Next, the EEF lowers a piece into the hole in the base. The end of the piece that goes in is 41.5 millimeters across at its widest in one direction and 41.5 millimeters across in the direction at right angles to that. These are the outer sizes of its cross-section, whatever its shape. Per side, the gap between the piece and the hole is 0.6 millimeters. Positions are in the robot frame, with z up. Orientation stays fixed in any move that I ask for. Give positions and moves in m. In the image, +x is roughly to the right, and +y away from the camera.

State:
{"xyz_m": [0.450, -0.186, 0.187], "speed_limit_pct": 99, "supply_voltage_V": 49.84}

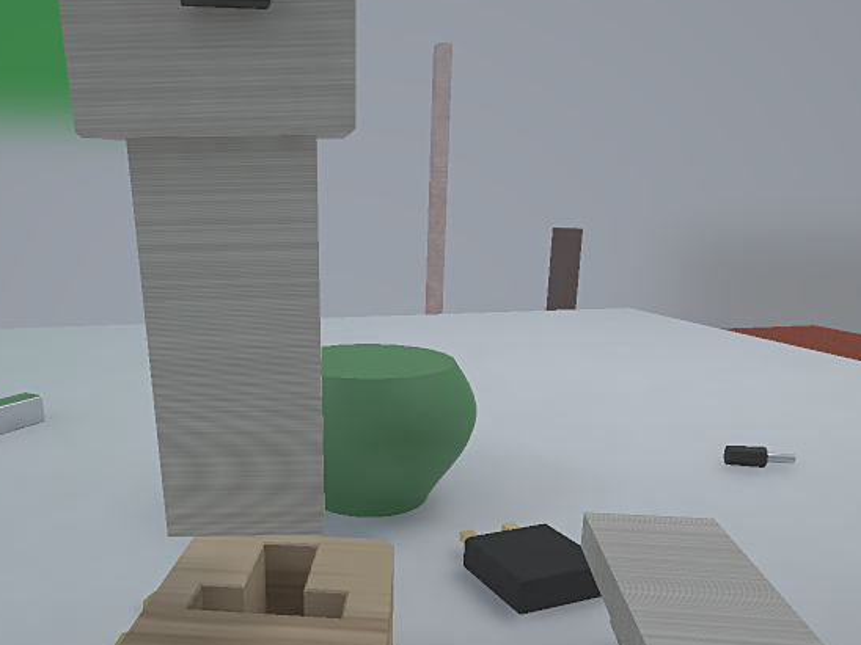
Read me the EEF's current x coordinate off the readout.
0.450 m

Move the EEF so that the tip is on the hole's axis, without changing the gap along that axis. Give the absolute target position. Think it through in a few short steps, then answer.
Now at [0.450, -0.186, 0.187]
Move by [0.007, -0.001, 0.000]
x: 0.450 + 0.007 = 0.457
y: -0.186 - 0.001 = -0.187
z: 0.187 + 0.000 = 0.187
So: [0.457, -0.187, 0.187]

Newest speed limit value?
99%
